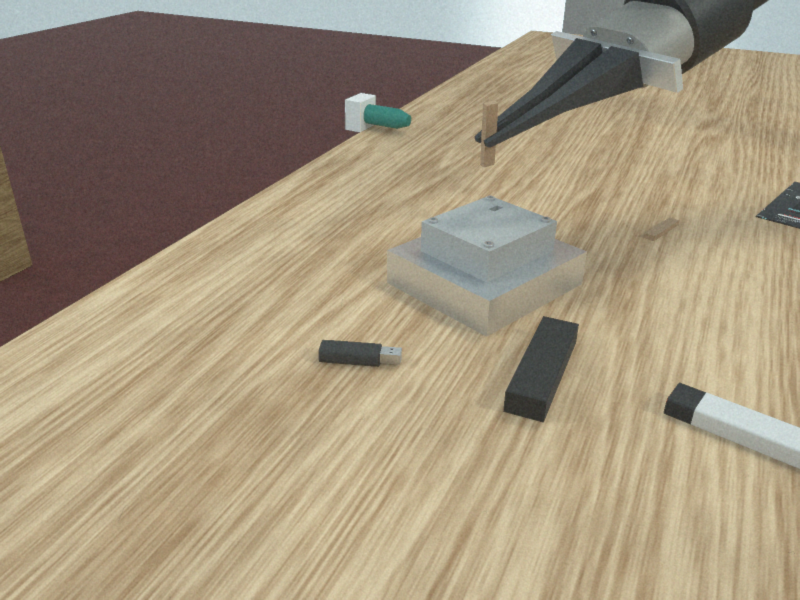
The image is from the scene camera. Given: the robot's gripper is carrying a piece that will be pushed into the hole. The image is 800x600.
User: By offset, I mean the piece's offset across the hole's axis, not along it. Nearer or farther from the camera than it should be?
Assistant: nearer
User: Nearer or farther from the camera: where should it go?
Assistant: farther
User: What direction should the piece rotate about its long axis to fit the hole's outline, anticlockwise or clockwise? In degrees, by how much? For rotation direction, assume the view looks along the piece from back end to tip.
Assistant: Unclear from this view: somewhere between 0° and 36° anticlockwise. A closer look or another angle would help.
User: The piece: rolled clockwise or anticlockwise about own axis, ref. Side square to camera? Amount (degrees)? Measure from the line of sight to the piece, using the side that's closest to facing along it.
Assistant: Unclear from this view: somewhere between 27° anticlockwise and 62° anticlockwise. A closer look or another angle would help.
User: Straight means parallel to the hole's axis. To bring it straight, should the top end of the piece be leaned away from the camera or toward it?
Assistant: Lean it 8 degrees away from the camera.
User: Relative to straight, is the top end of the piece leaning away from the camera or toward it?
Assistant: It leans 8 degrees toward the camera.
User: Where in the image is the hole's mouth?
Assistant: [495, 208]
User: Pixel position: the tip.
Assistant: [487, 165]
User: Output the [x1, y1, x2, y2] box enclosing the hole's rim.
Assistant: [488, 205, 503, 211]
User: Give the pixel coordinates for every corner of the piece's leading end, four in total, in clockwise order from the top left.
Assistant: [480, 165], [490, 161], [494, 164], [483, 168]
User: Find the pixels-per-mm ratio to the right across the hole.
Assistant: 1.5
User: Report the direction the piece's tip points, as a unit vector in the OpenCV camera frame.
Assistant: [0.03, 0.79, 0.62]
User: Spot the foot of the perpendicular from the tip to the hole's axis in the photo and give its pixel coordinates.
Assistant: [499, 159]
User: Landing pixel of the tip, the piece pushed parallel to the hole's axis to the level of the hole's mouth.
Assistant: [483, 214]
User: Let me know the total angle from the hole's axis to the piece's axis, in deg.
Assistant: 8°
